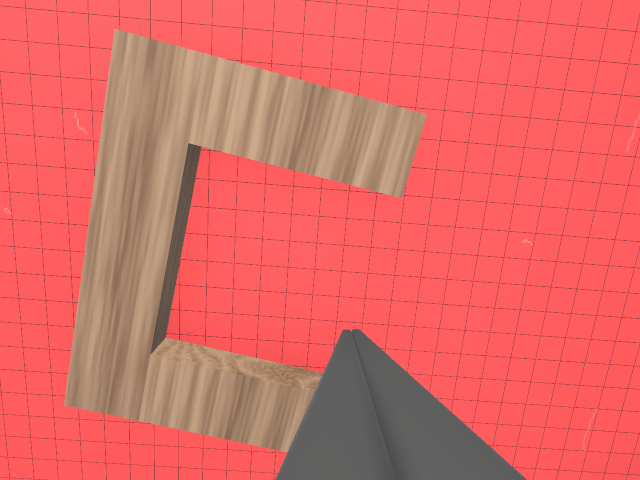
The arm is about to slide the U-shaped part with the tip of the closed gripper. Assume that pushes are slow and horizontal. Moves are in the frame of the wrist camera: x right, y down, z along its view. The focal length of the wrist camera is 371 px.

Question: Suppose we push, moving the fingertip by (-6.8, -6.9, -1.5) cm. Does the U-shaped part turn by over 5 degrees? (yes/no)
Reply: yes
